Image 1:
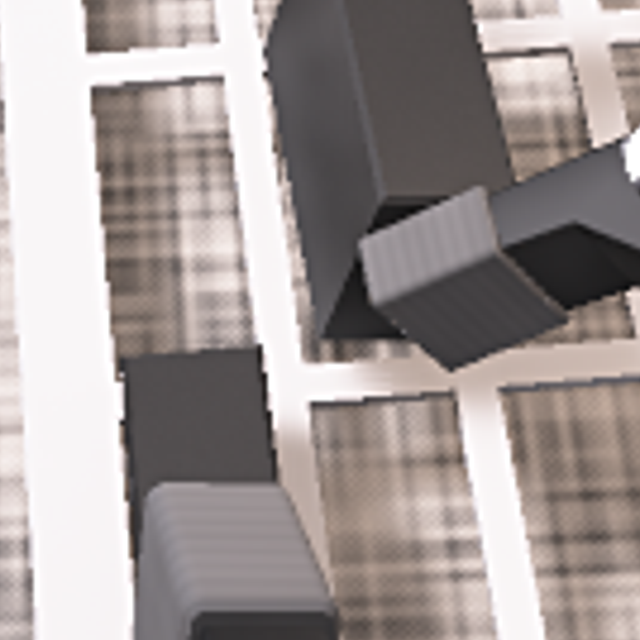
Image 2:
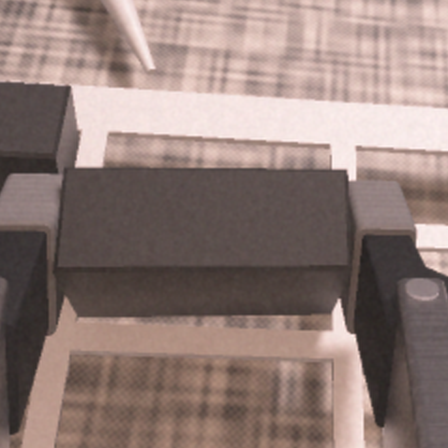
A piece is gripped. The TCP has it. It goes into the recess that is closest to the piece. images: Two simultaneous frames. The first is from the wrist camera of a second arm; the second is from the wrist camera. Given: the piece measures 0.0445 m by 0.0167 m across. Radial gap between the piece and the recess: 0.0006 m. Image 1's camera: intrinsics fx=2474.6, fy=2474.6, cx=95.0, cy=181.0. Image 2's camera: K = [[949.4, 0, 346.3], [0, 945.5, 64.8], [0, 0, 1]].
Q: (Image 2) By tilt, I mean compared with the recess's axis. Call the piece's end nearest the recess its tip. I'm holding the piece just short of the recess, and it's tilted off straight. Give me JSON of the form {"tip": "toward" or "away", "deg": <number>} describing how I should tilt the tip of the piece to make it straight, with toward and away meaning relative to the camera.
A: {"tip": "toward", "deg": 11.5}

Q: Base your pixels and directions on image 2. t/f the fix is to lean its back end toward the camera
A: false

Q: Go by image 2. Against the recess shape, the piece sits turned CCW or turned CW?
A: CCW

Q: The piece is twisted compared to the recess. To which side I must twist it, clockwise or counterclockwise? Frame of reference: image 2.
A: Clockwise

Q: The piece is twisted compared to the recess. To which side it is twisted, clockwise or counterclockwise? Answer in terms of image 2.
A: Counterclockwise
